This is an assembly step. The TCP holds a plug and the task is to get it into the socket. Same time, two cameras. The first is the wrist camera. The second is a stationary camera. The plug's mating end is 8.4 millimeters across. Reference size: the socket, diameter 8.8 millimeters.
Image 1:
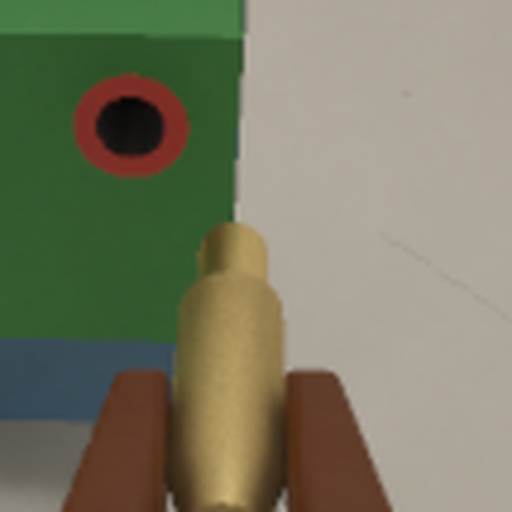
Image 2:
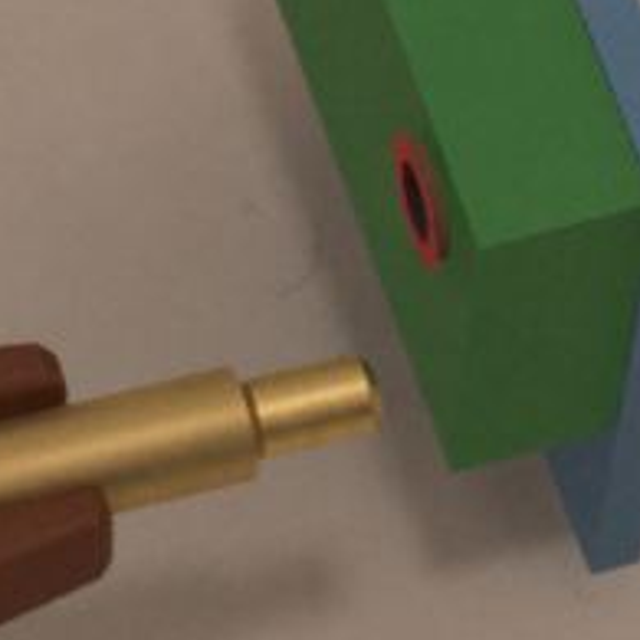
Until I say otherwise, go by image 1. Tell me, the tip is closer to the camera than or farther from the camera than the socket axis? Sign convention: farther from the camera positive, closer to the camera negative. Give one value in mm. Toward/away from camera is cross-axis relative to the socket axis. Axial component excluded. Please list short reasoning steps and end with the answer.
Image 1: tip at x=233, y=245, socket at x=130, y=127
Image 2: tip at x=374, y=390, socket at x=415, y=202
Let g be the gap along the axis, d the offset away from image 1's camera, and s the offset to the right in image 1
s ≈ 13.7 mm
In image 1 it looks 12.6 mm out along the axis: 0.48 g + 0.87 d - 0.09 s = 12.6
In image 2 it looks 8.8 mm out along the axis: 0.98 g + 0.18 d - 0.09 s = 8.8
Solving: g = 8.1 mm, d = 11.4 mm
Answer: 11.4
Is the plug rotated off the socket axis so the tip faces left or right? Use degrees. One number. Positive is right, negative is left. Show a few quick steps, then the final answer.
Tip at x=233, y=245
30 mm back along its center line: x=228, y=408
If it were straight, that would be at x=235, y=408
The difference has a component of 7.1 px left
At about 9.55 px/mm, that's 7.1 / 9.55 = 0.7 mm
Its back end leans asin(0.7 / 30) = 1° that way, so its tip points right
Answer: 1
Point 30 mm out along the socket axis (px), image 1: x=111, y=266
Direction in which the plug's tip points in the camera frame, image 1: [0.02, -0.68, 0.73]
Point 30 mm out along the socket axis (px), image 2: x=130, y=277
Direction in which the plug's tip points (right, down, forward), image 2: [0.97, -0.24, 0.07]
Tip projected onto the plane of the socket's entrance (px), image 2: x=450, y=369
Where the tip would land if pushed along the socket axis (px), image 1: x=233, y=210
